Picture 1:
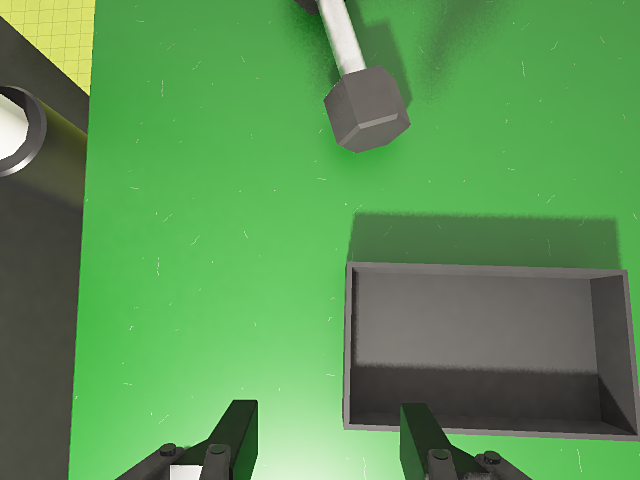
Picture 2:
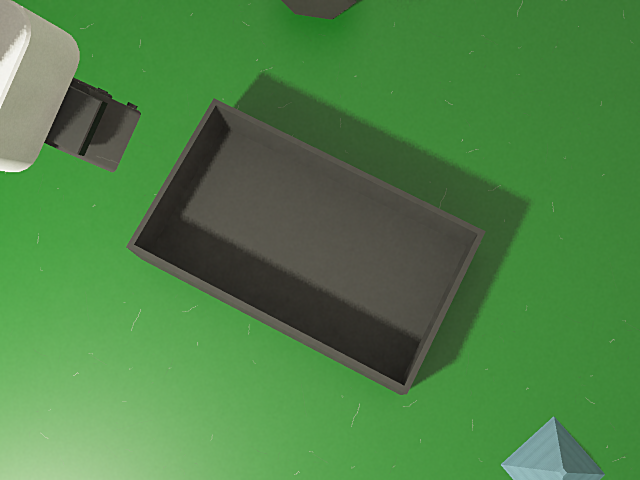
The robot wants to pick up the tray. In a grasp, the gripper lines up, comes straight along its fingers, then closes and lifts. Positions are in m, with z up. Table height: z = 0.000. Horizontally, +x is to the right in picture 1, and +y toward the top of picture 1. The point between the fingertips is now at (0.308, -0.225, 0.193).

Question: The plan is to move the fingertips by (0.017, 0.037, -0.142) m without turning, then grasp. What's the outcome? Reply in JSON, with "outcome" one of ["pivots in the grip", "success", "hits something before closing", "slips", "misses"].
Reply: {"outcome": "misses"}

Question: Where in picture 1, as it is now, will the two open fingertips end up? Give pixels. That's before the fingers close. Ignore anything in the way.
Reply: (314, 322) and (389, 323)

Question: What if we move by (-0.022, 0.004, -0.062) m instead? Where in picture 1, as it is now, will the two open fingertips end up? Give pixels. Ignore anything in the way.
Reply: (236, 388) and (338, 391)

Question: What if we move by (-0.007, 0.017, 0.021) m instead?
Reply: (229, 392) and (388, 395)

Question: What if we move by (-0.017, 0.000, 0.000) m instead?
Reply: (215, 427) and (356, 430)

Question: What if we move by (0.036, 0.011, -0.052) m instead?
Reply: (344, 377) and (452, 379)
